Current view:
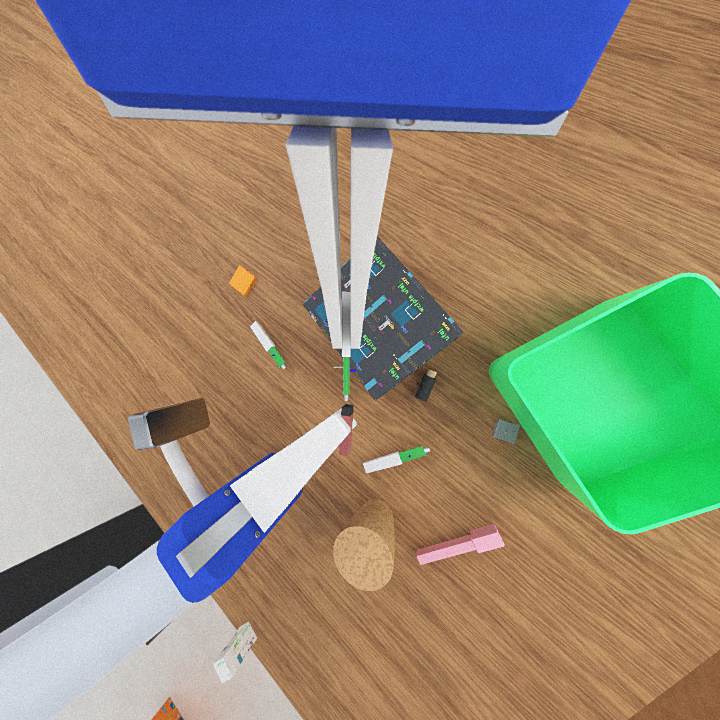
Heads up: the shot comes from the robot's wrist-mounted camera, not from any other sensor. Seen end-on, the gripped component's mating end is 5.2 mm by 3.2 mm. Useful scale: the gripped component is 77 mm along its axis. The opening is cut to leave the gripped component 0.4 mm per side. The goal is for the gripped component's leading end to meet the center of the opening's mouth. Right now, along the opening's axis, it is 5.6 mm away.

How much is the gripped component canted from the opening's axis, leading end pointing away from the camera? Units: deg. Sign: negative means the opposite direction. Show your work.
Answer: If it were straight, the gripped component would be seen about 75° from end-on
It's seen about 69° from end-on
Its back end leans 75 - 69 = 6° nearer to the camera, so its leading end points further from the camera
So: 6

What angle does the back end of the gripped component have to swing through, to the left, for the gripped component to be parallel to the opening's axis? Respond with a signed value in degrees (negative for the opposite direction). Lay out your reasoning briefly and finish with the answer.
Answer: Leading end at [346, 399]
50 mm back along its center line: [346, 332]
If it were straight, that would be at [349, 331]
The difference has a component of 3.4 px to the left
At about 1.41 px/mm, that's 3.4 / 1.41 = 2.4 mm
Its back end leans asin(2.4 / 50) = 3° that way, so its leading end points to the right
So: -3

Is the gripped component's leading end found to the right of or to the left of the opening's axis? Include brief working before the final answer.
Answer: Leading end at [346, 399], opening at [347, 405]
Gap along the axis ≈ 5.6 mm
Pushed straight in, it lands at [345, 407]
Its miss has a component of 1.8 px to the left
Scale that way ≈ 1.33 px/mm
Offset = 1.8 / 1.33 = 1.4 mm
So: left

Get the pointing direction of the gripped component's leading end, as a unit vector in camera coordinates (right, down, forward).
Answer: [-0.01, 0.98, 0.19]

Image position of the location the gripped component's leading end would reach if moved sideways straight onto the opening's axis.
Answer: [348, 398]

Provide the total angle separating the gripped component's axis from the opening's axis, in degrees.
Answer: 6 degrees
